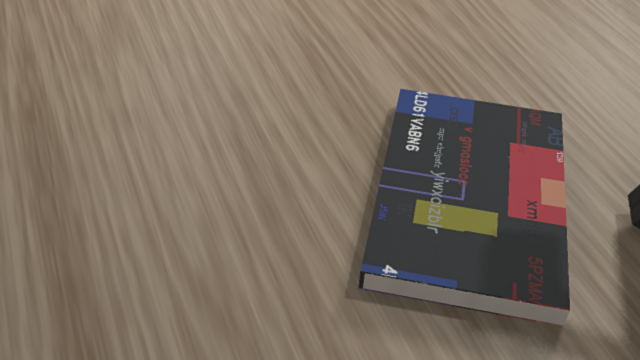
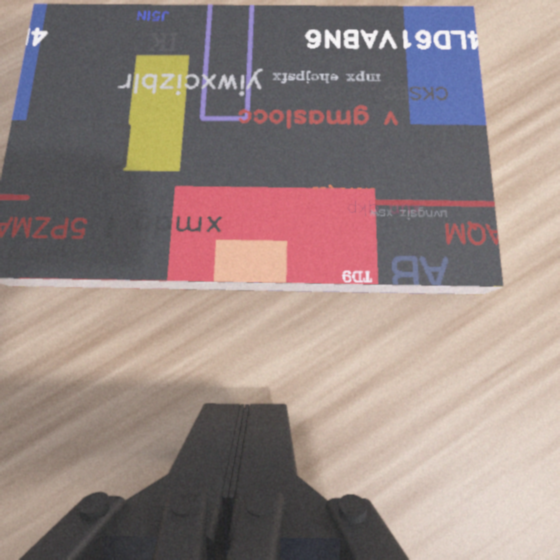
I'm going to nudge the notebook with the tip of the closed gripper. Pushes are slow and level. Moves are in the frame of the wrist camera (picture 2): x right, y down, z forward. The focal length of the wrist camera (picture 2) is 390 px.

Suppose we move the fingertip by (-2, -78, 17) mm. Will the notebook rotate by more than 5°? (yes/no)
no

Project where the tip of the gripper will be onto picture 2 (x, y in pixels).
(244, 156)

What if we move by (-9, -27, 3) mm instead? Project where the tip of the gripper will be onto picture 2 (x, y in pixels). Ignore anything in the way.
(212, 328)
